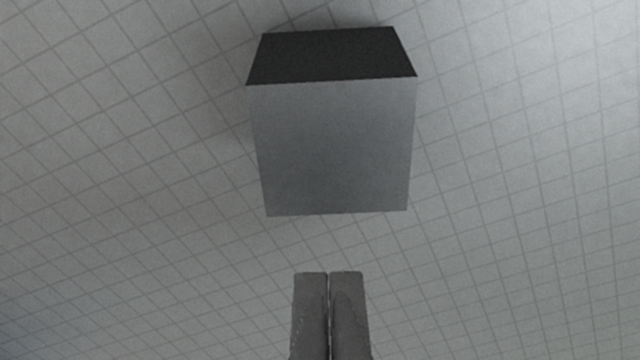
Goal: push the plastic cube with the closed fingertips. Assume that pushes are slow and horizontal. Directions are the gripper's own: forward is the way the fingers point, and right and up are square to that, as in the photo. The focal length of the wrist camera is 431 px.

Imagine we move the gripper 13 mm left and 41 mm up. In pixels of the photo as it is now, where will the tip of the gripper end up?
[270, 169]

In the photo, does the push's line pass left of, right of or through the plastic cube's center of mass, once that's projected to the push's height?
Left of it

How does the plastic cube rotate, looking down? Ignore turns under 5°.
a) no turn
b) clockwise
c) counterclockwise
b
